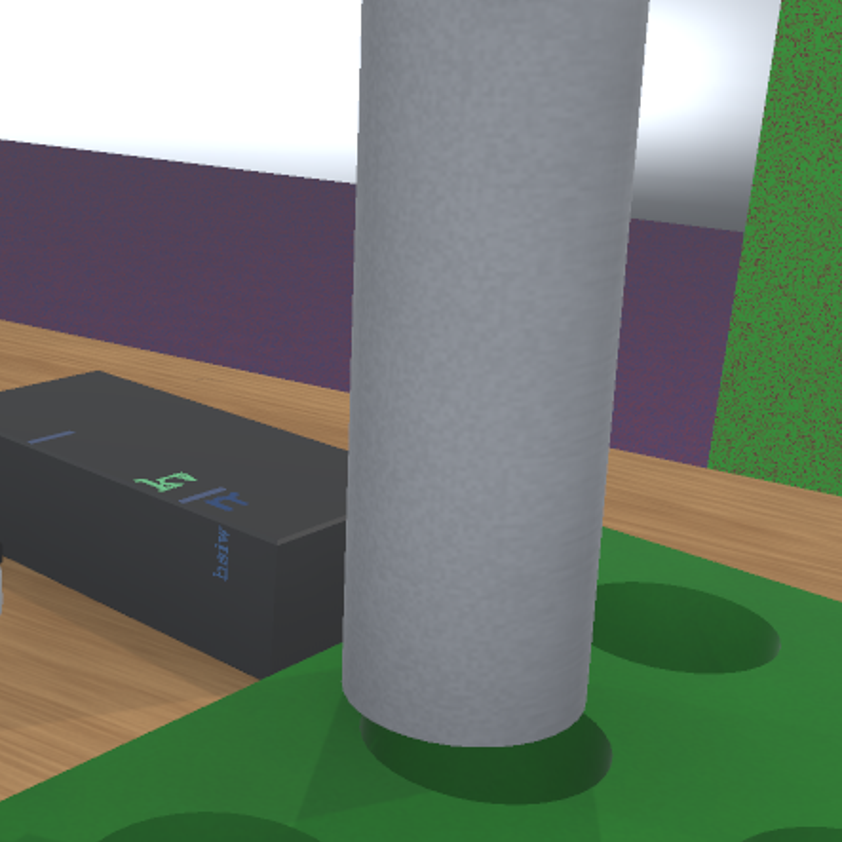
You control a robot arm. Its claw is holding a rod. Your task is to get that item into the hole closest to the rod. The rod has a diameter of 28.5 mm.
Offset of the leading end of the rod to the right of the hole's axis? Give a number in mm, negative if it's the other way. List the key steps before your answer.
Tip at (462, 686), hole at (484, 735)
Gap along the axis ≈ 3.1 mm
Pushed straight in, it lands at (459, 709)
Its miss has a component of 27.2 px to the left
Scale that way ≈ 8.7 px/mm
Offset = 27.2 / 8.7 = 3.1 mm
Answer: -3.1

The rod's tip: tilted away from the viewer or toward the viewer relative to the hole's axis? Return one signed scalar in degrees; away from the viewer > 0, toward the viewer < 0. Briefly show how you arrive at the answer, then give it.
Tip at (462, 686)
50 mm back along its center line: (487, 267)
If it were straight, that would be at (506, 268)
The difference has a component of 0.0 px away from the viewer
At about 1.76 px/mm, that's 0.0 / 1.76 = 0.0 mm
Its top leans asin(0.0 / 50) = 0° that way
Answer: 0

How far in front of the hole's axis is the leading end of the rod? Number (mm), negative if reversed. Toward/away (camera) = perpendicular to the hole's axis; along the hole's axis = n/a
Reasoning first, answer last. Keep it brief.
Tip at (462, 686), hole at (484, 735)
Gap along the axis ≈ 3.1 mm
Pushed straight in, it lands at (459, 709)
Its miss has a component of 22.4 px away from the viewer
Scale that way ≈ 4.13 px/mm
Offset = 22.4 / 4.13 = 5.4 mm
Answer: -5.4

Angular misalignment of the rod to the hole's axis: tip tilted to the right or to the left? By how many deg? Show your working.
Tip at (462, 686)
50 mm back along its center line: (487, 267)
If it were straight, that would be at (506, 268)
The difference has a component of 18.8 px to the left
At about 9.49 px/mm, that's 18.8 / 9.49 = 2.0 mm
Its top leans asin(2.0 / 50) = 2° that way, so its tip points to the right
Answer: 2° right

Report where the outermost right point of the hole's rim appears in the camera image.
(612, 753)

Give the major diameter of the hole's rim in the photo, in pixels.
255

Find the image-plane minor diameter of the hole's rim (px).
122

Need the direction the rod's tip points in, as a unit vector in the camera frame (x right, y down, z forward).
[0.00, 0.95, 0.32]

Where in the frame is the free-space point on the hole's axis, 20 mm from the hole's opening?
(502, 576)
